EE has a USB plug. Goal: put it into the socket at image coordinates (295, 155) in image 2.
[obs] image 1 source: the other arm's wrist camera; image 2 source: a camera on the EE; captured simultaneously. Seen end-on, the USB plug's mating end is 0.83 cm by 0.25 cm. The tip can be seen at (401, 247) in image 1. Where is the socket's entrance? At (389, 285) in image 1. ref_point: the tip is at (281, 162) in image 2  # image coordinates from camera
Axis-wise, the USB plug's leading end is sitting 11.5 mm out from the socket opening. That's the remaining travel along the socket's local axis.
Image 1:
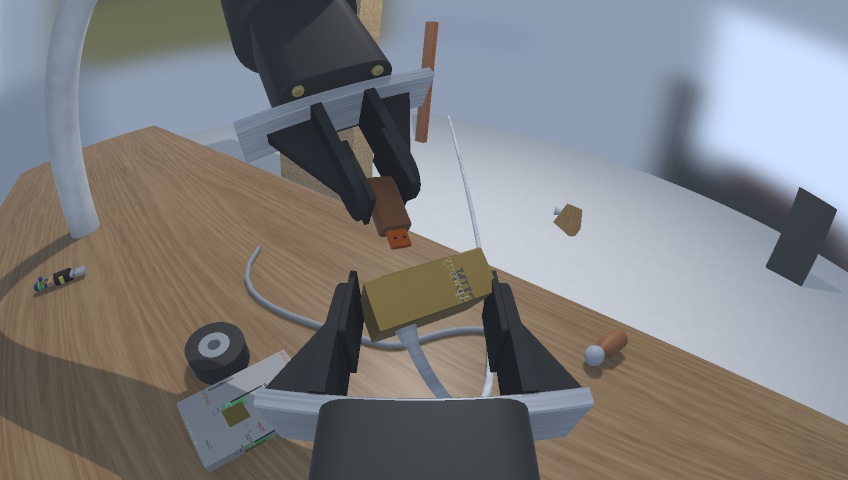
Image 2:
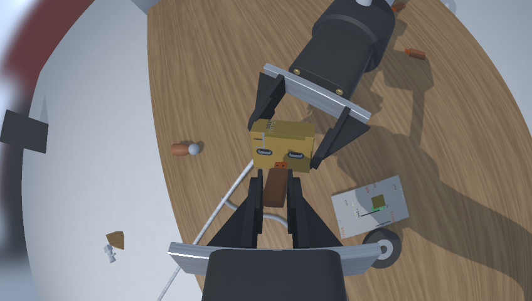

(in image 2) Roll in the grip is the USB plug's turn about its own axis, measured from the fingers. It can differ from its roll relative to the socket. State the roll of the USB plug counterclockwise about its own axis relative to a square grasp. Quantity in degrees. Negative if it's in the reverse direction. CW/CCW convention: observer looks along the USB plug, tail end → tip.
12
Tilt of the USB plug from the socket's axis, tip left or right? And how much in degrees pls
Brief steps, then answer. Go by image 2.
Tip at (281, 162)
20 mm back along its center line: (275, 189)
If it were straight, that would be at (276, 187)
The difference has a component of 0.5 px left
At about 1.76 px/mm, that's 0.5 / 1.76 = 0.3 mm
Its tail end leans asin(0.3 / 20) = 1° that way, so its tip points right
So: 1° right
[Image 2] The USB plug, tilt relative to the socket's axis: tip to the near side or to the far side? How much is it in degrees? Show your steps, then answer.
If it were straight, the USB plug would be seen about 46° from end-on
It's seen about 51° from end-on
Its tail end leans 51 - 46 = 5° to the far side, so its tip points to the near side
So: 5° to the near side
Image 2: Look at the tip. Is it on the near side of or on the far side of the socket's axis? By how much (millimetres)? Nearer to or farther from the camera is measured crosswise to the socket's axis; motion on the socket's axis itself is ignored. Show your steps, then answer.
Image 2: tip at (281, 162), socket at (295, 155)
Image 1: tip at (401, 247), socket at (389, 285)
Let g be the gap along the axis, d the offset away from image 2's camera, and s the offset to the right in image 2
s ≈ -8.3 mm
In image 2 it looks 5.9 mm out along the axis: 0.68 g + 0.73 d + 0.03 s = 5.9
In image 1 it looks 11.6 mm out along the axis: 0.98 g - 0.22 d + 0.03 s = 11.6
Solving: g = 11.6 mm, d = -2.3 mm
So: 2.3 mm to the near side
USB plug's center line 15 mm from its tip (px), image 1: (388, 212)
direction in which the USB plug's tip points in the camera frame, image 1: [0.35, 0.86, -0.36]
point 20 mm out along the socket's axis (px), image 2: (292, 177)
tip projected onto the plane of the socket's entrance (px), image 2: (283, 150)
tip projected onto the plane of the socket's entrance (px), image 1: (412, 276)
